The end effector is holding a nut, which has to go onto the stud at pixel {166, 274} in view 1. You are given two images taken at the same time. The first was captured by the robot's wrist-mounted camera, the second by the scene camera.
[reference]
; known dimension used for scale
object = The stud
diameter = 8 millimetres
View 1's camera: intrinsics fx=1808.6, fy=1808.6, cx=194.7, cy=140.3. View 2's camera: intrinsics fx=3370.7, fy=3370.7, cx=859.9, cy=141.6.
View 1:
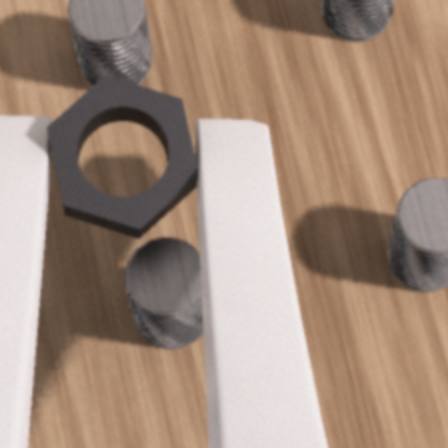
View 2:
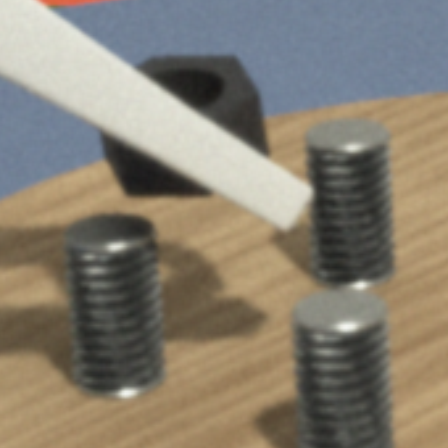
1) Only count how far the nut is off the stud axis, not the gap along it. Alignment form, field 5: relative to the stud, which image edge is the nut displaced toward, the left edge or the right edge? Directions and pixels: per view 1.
Left edge
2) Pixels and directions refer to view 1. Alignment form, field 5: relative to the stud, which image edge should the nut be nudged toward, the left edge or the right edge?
Right edge
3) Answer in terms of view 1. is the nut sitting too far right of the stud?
no
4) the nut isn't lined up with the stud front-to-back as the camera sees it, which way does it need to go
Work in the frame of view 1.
forward, toward the camera
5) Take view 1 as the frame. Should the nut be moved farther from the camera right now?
No
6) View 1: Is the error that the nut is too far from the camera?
Yes
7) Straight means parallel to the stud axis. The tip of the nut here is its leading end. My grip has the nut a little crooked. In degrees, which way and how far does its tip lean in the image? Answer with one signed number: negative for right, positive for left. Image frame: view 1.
2°
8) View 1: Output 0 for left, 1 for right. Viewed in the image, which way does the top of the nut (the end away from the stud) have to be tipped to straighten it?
0
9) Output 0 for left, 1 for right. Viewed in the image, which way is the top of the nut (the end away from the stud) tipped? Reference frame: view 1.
1
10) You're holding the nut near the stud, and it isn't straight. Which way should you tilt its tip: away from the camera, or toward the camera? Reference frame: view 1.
toward
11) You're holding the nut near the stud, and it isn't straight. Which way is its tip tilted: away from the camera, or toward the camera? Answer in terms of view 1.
away
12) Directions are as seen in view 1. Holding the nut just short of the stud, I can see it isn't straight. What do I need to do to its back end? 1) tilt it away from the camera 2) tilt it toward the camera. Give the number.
1
